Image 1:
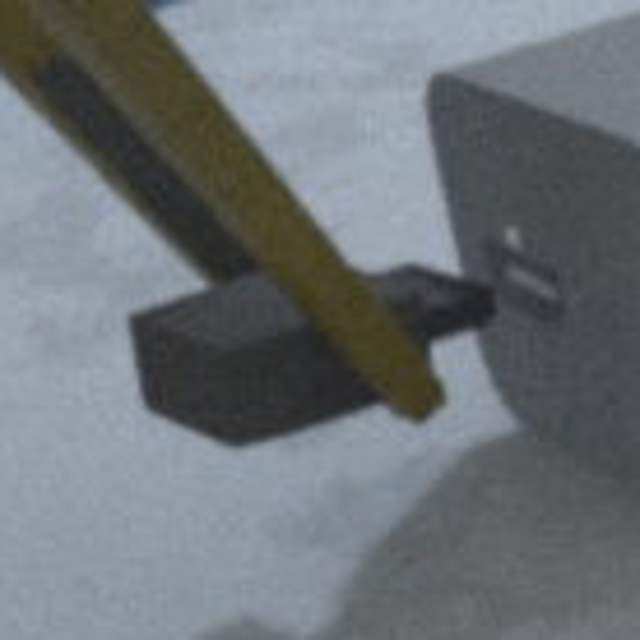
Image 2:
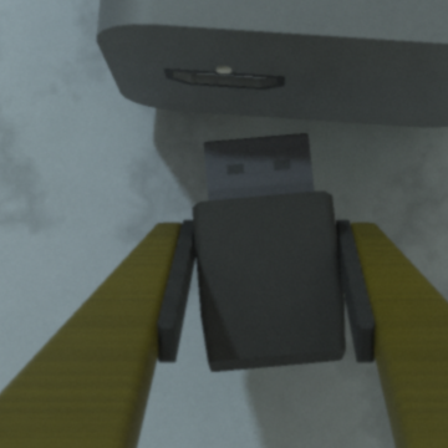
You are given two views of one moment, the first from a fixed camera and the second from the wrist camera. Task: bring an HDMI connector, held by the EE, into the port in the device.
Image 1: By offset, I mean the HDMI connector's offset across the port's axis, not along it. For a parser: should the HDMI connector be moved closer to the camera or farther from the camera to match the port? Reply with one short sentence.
It should be moved farther from the camera.
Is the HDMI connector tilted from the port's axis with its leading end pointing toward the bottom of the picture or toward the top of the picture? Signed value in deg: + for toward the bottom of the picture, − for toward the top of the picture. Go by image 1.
2
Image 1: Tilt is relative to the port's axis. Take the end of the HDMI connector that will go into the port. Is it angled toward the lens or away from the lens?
Away from the lens
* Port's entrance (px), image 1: (524, 285)
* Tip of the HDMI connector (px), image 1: (456, 295)
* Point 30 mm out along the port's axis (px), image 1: (250, 386)
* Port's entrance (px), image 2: (225, 79)
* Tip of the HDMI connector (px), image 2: (256, 142)
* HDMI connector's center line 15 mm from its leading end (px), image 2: (266, 249)
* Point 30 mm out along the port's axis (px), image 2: (208, 293)
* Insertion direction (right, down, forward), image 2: [0.07, -0.99, 0.14]
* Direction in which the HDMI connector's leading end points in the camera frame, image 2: [-0.09, -0.97, 0.24]
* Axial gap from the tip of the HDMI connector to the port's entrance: 9.4 mm
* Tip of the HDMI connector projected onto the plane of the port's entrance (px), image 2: (260, 74)
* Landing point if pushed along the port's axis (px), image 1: (540, 264)
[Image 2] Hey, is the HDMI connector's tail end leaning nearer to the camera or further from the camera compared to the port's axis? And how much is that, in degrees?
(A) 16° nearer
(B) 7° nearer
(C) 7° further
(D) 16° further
B
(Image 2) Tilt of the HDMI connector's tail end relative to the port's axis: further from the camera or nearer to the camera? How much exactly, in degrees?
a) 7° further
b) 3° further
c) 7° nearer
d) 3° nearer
c
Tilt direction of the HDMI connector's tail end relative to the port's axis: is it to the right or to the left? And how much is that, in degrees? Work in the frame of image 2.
9° right
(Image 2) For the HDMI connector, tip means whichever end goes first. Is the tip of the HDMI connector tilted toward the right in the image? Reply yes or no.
no
